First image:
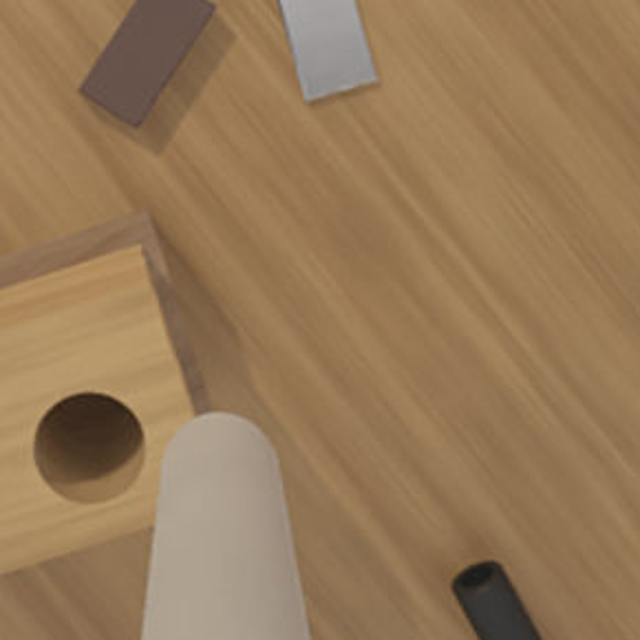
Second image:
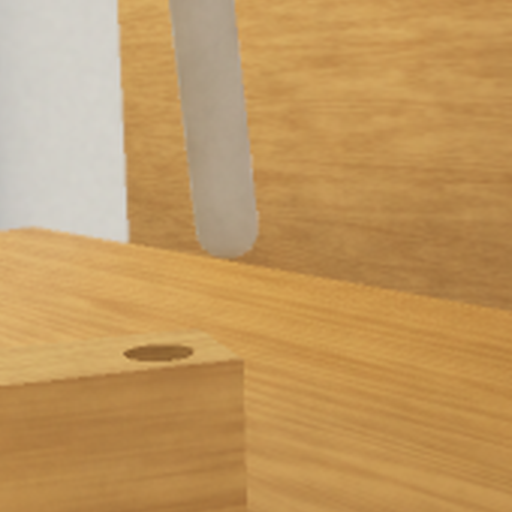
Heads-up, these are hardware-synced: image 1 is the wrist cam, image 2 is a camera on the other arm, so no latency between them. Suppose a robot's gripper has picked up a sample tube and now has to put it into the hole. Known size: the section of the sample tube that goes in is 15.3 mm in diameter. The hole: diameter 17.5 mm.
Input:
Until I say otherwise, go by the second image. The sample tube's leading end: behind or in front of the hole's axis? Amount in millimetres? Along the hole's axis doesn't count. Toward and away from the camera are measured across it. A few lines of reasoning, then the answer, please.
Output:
The second image: leading end at x=230, y=257, hole at x=159, y=352
The first image: leading end at x=219, y=454, hole at x=89, y=448
Let g be the gap along the axis, d the offset away from the second image's camera, and s the offset to the right in the second image
s ≈ 18.1 mm
In the second image it looks 22.4 mm out along the axis: 0.97 g + 0.24 d - 0.01 s = 22.4
In the first image it looks -0.1 mm out along the axis: 0.27 g - 0.96 d - 0.08 s = -0.1
Solving: g = 22.1 mm, d = 4.8 mm
Answer: Behind, 4.8 mm

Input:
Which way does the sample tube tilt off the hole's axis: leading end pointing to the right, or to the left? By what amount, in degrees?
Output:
Right, 5°

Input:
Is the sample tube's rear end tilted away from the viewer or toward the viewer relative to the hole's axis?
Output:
Toward
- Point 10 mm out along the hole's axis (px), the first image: x=88, y=467
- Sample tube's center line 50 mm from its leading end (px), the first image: x=224, y=619
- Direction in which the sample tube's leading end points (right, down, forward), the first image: [0.09, -0.06, 0.99]
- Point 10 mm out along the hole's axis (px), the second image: x=157, y=312
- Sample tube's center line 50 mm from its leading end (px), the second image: x=206, y=50
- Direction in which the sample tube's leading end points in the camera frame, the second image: [0.12, 0.97, 0.22]
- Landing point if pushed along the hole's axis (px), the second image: x=232, y=345
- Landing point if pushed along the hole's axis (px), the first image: x=206, y=413
